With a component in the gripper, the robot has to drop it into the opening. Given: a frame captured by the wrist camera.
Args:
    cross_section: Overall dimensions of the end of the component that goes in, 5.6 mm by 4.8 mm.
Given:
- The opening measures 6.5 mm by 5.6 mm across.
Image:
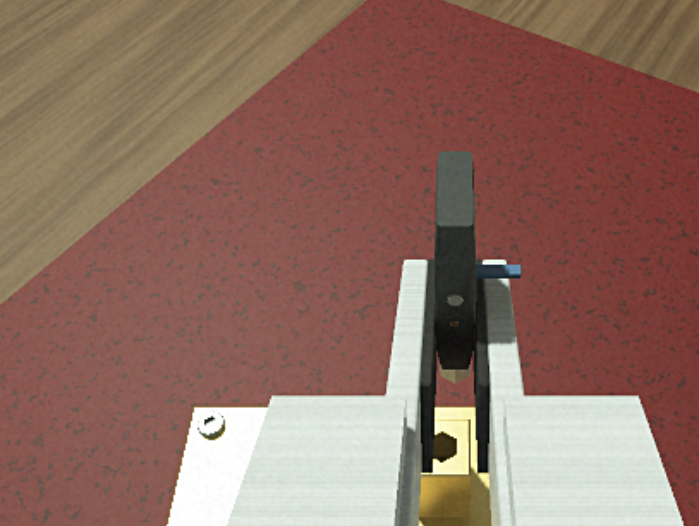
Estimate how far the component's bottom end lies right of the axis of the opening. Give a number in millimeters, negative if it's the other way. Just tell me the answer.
2.5

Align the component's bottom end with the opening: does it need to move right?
No

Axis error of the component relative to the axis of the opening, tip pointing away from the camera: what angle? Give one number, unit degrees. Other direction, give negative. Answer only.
0
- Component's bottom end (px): (455, 369)
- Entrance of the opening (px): (442, 446)
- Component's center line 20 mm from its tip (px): (455, 297)
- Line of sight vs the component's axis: 31°
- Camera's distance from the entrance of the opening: 15.8 cm
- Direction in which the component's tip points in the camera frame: [0.00, 0.65, 0.76]
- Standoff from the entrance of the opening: 28.2 mm
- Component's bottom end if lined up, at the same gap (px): (439, 369)
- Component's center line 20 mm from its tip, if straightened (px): (455, 297)
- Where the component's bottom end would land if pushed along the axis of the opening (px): (455, 446)
